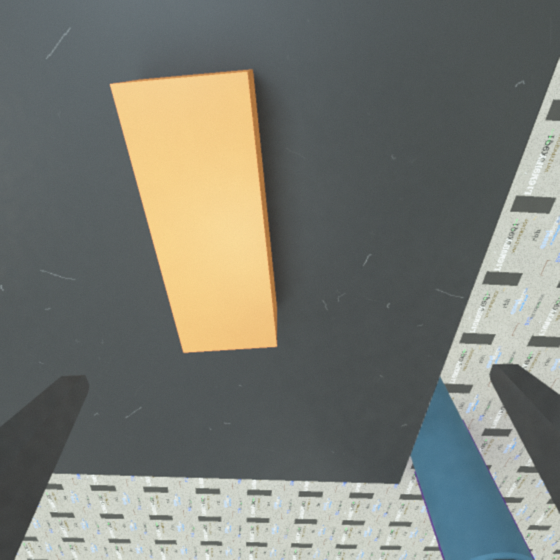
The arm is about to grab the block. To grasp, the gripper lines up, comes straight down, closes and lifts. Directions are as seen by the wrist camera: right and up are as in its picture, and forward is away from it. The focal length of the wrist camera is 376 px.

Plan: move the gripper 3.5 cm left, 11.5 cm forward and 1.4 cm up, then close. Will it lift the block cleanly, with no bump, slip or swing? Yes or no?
Yes

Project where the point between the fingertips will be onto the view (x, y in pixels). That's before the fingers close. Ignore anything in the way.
(222, 300)

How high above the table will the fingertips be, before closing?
2.9 cm

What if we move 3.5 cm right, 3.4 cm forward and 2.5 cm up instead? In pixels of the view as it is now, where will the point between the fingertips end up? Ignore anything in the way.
(383, 280)

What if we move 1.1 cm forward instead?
(285, 366)
